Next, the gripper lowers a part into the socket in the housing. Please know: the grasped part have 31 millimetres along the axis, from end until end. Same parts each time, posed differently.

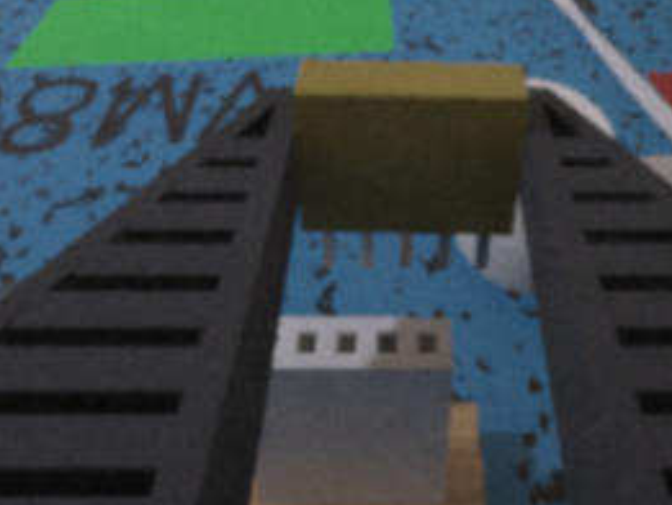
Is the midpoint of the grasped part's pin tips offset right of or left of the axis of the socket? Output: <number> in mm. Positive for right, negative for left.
8

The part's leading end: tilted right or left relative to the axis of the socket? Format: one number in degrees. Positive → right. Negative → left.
-1

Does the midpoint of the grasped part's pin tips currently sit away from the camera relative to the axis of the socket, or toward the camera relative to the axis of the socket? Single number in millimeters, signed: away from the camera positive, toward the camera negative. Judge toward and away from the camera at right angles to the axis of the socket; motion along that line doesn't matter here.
6
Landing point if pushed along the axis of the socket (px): (405, 288)

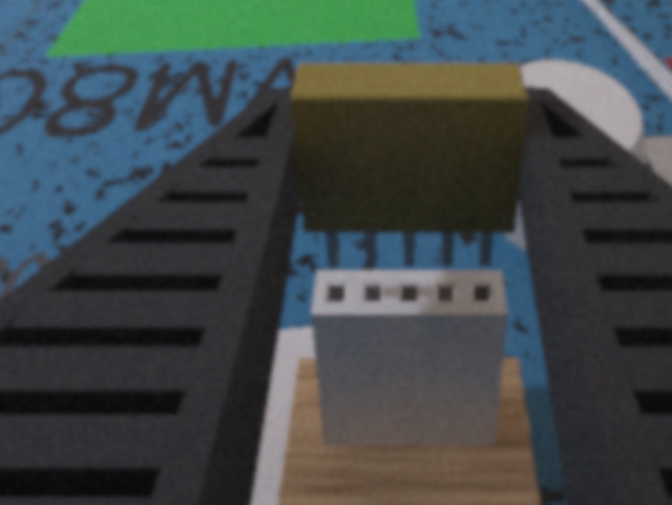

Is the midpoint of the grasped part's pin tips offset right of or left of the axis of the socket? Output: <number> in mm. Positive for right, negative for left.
0

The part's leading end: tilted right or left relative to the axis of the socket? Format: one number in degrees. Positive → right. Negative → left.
0

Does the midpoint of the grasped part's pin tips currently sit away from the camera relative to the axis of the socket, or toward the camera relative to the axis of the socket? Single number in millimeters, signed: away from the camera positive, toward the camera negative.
0
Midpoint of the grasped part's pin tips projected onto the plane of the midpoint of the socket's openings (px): (409, 292)

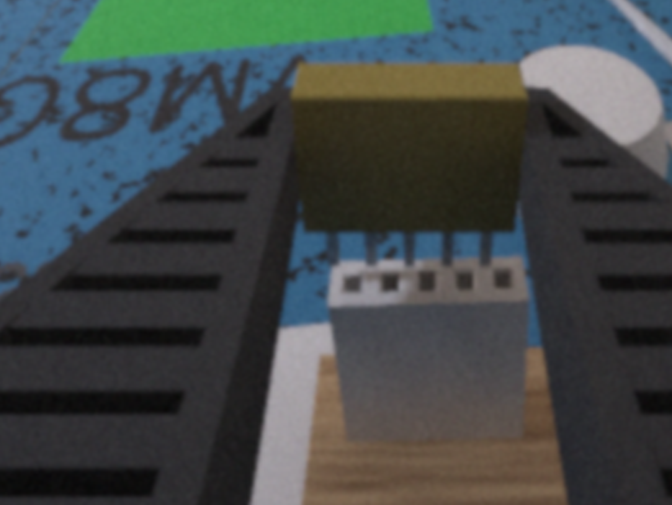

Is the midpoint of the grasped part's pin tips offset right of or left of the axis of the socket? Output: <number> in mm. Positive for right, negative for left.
-2

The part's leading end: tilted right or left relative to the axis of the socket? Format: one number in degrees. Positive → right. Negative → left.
-2

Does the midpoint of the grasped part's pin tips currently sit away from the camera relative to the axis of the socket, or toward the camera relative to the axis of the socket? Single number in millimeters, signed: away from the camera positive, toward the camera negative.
1
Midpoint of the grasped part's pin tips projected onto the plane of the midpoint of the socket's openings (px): (410, 275)

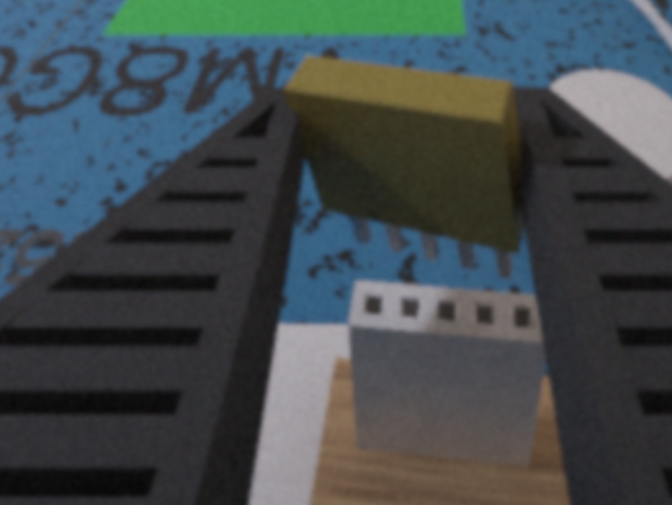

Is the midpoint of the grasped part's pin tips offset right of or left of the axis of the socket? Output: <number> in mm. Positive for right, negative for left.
-2

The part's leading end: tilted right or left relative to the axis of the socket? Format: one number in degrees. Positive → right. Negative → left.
9

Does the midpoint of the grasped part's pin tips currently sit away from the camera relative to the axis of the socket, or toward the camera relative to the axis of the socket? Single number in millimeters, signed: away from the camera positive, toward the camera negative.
3
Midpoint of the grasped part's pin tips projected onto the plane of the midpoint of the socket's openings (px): (431, 288)

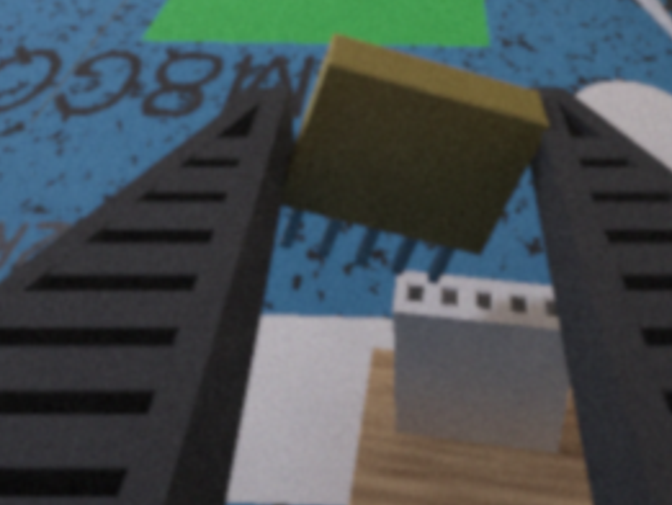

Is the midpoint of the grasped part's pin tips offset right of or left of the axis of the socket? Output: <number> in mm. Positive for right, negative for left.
-17

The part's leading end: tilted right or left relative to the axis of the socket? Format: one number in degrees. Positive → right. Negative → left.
-19

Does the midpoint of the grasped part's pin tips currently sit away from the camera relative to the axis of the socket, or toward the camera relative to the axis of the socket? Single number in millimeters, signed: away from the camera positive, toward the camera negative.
-5
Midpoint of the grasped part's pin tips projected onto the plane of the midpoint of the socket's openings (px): (363, 328)

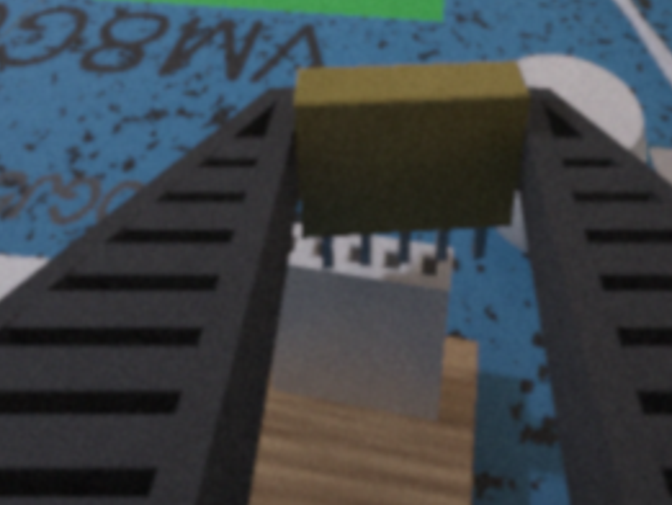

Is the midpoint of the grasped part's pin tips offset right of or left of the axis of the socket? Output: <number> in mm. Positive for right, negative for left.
6

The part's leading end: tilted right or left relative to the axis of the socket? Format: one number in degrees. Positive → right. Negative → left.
0

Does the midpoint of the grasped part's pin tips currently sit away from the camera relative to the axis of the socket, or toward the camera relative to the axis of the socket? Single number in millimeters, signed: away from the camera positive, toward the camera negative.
-3
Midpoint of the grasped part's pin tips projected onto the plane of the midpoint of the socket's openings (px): (403, 272)

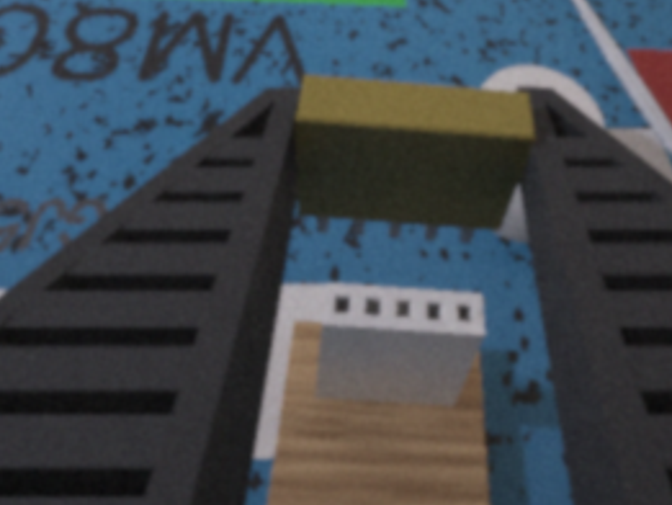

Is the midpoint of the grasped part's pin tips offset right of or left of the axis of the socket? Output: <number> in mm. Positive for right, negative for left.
-4

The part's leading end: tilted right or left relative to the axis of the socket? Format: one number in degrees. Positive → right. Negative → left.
1

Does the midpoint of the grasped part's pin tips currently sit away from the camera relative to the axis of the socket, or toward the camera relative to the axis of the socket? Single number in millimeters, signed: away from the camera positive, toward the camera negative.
-1
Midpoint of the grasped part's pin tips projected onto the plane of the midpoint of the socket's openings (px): (378, 310)

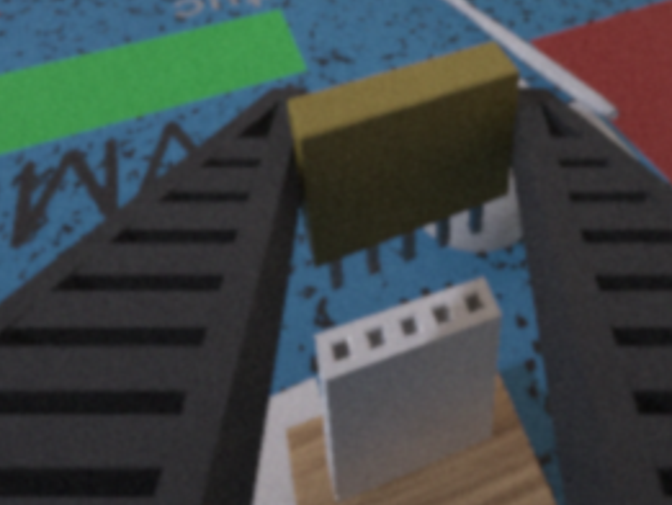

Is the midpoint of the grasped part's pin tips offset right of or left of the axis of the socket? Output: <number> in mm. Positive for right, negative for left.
0

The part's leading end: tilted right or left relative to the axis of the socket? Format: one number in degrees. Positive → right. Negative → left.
0

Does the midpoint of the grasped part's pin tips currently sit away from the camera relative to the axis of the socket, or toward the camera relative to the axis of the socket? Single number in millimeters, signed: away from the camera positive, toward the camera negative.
0
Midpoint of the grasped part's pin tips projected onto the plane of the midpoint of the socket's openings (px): (408, 324)
